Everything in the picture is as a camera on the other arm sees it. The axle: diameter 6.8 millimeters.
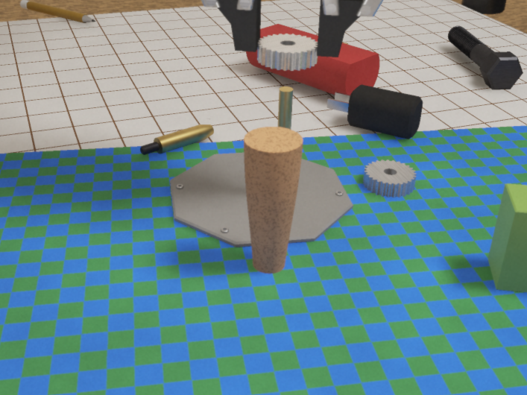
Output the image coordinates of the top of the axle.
x=286, y=89
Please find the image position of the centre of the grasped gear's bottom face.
x=287, y=60
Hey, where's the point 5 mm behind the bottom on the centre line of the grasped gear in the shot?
x=287, y=50
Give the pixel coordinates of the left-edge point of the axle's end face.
x=279, y=88
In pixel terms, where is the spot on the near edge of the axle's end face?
x=286, y=91
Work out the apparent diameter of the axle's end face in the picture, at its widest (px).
14 px
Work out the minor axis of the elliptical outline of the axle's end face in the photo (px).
5 px
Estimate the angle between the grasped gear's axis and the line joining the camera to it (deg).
70°
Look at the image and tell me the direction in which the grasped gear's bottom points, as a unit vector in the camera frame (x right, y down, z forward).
[-0.02, 0.86, 0.50]
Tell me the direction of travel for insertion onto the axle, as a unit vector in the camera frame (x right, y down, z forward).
[-0.02, 0.87, 0.50]
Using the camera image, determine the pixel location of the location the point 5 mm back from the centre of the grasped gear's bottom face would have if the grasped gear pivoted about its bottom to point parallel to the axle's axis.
x=287, y=50
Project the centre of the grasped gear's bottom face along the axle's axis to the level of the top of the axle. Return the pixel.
x=285, y=89
